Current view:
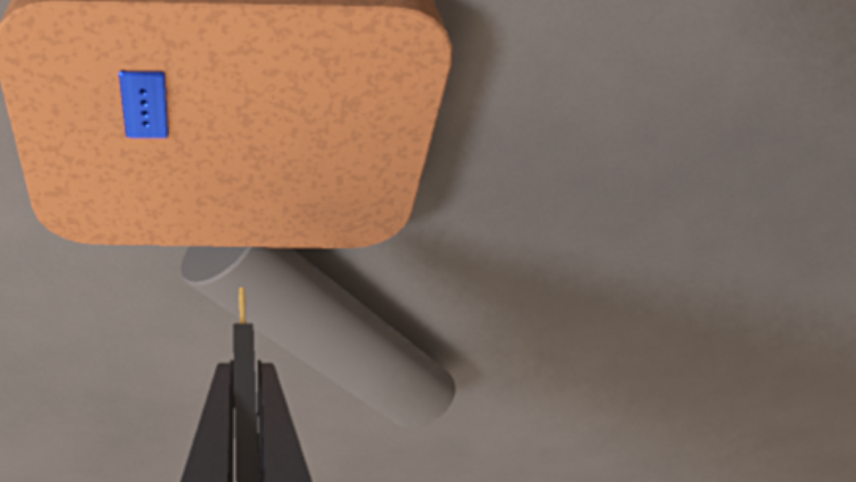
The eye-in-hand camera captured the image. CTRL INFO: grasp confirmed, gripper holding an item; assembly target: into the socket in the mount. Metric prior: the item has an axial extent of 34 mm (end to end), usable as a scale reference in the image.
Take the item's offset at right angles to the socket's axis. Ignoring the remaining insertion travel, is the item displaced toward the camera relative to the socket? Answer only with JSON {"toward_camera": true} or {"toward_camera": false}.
{"toward_camera": false}
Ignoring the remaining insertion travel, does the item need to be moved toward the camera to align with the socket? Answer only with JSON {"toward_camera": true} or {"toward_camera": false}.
{"toward_camera": true}
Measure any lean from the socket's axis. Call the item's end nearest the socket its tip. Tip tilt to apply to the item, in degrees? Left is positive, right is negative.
-2.6°
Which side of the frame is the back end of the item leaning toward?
Right
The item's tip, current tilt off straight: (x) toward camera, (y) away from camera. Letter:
x
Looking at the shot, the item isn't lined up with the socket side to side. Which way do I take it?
Left
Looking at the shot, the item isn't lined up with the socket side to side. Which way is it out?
Right
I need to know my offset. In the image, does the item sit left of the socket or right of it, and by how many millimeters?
Right of it, 20.0 mm
